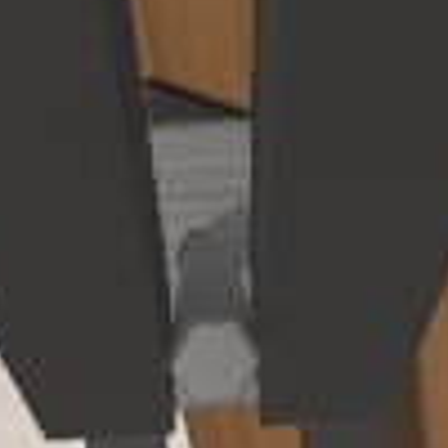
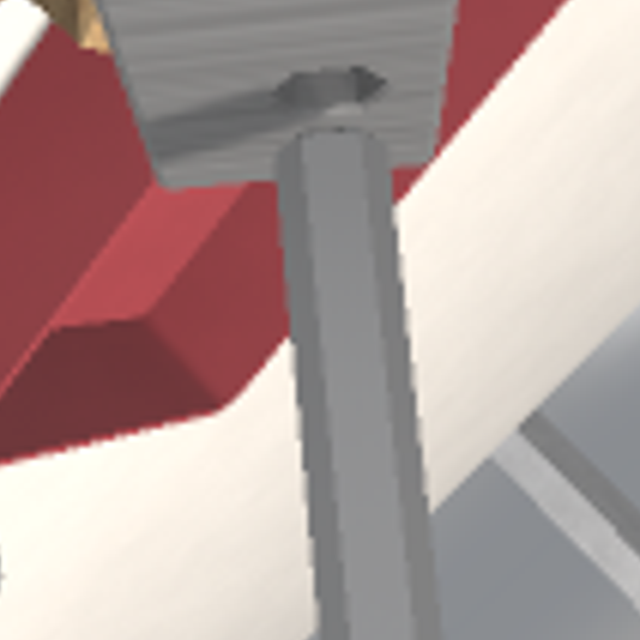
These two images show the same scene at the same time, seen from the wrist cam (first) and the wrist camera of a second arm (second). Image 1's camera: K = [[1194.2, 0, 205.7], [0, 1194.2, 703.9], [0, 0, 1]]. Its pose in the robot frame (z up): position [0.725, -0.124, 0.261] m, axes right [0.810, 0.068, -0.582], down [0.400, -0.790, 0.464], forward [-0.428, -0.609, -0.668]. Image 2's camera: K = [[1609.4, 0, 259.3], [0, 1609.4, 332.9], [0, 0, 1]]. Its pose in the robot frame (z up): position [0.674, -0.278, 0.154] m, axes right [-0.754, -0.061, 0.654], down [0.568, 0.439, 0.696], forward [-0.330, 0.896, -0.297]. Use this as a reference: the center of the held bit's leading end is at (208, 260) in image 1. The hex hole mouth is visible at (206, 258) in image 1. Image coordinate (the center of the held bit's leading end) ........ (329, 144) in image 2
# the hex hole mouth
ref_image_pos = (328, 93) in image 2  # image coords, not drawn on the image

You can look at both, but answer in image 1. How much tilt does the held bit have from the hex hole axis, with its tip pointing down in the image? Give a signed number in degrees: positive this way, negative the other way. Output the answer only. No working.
0
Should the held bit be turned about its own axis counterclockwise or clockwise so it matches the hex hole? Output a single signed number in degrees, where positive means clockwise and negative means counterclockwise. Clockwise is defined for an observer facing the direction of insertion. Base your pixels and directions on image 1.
0
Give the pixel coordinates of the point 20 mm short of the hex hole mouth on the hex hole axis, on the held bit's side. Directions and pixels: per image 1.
(207, 273)
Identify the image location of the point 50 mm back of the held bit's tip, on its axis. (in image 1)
(211, 307)
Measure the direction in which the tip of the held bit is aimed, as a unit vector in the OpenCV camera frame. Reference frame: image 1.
[0.00, -0.44, 0.90]
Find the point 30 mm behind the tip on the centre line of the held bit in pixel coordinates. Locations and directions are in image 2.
(372, 558)
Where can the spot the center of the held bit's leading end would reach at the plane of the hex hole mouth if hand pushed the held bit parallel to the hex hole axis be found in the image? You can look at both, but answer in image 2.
(324, 93)
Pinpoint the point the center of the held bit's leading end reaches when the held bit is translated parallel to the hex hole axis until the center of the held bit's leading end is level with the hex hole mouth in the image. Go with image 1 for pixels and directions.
(208, 258)
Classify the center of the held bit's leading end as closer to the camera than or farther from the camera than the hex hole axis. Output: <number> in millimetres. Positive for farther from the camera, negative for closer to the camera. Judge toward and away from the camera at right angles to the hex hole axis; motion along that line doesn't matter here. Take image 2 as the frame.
0.0
